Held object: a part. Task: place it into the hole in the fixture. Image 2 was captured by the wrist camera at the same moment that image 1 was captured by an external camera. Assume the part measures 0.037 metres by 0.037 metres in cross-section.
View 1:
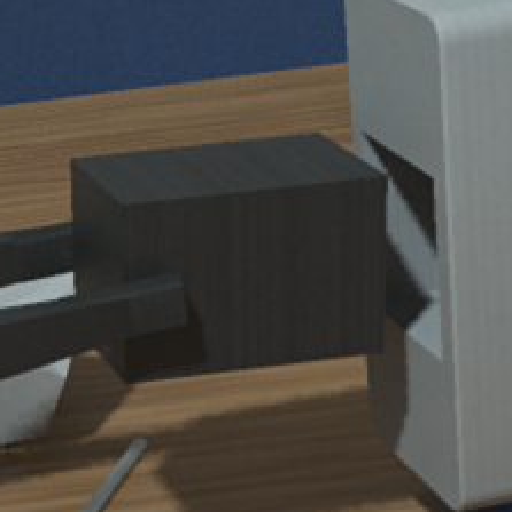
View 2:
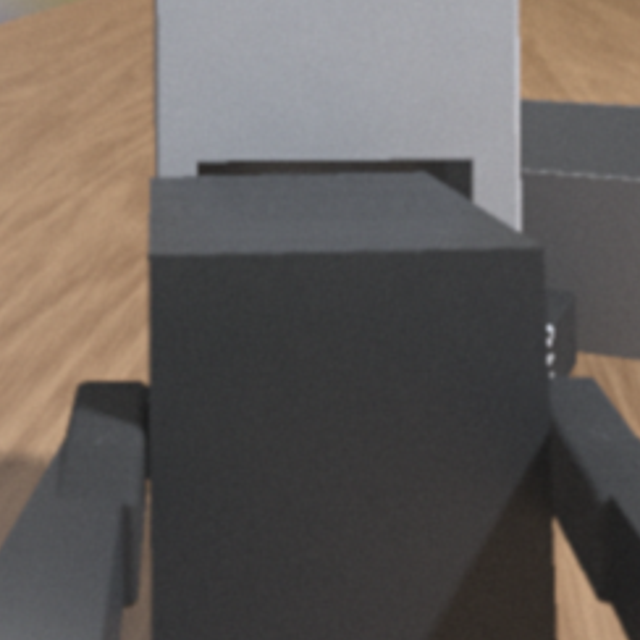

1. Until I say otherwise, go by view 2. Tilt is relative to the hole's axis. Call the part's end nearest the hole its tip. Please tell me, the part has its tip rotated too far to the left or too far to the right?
Too far to the left.

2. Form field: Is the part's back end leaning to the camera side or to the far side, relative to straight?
The back end leans 4° to the camera side.

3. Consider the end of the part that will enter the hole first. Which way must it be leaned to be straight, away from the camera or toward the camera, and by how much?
Toward the camera, 4°

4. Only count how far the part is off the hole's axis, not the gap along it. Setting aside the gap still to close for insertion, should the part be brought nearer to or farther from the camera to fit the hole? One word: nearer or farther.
farther

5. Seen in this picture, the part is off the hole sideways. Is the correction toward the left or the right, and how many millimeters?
Toward the right, 6.7 mm

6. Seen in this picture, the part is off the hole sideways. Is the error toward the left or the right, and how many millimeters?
Toward the left, 6.7 mm

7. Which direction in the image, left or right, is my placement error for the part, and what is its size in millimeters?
Left, 6.7 mm
